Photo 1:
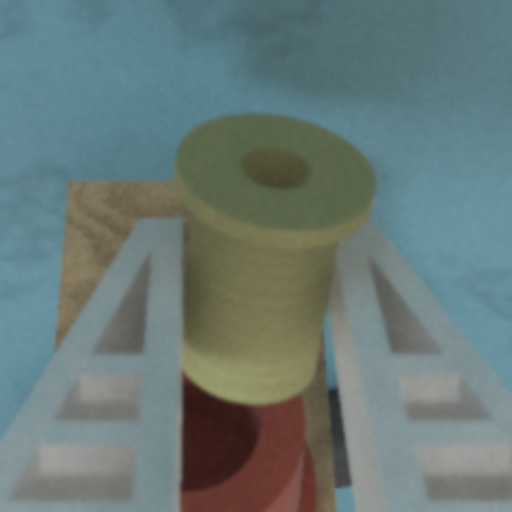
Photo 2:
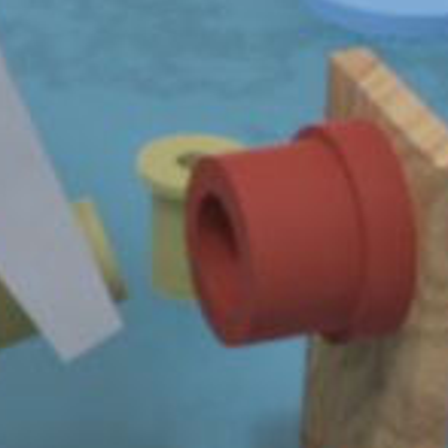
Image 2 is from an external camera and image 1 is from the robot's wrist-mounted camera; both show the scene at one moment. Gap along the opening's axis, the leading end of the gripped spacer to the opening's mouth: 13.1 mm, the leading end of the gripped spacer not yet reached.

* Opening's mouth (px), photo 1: [187, 419]
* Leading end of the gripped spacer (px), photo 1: [246, 352]
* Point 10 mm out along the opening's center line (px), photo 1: [187, 370]
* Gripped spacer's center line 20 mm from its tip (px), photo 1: [272, 188]
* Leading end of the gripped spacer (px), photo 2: [108, 248]
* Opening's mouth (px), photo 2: [217, 252]
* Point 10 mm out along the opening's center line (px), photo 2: [146, 264]
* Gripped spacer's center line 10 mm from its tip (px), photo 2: [37, 276]
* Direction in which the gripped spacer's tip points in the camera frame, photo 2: [0.93, -0.36, -0.06]
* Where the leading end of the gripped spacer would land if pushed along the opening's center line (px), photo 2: [201, 233]
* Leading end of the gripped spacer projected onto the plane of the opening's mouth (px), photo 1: [243, 417]

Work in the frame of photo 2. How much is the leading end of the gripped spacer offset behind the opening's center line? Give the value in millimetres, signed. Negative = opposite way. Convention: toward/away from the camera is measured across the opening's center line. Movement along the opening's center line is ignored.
5

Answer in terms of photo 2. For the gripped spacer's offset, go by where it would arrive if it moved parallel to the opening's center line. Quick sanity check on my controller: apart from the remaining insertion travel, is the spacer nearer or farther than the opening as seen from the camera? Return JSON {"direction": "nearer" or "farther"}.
{"direction": "farther"}

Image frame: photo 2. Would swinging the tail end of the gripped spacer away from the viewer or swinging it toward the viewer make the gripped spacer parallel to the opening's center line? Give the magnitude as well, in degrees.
Toward, 16 degrees

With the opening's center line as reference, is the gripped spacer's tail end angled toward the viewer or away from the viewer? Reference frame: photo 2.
Away

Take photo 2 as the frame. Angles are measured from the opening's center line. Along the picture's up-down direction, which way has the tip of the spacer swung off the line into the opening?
Upward
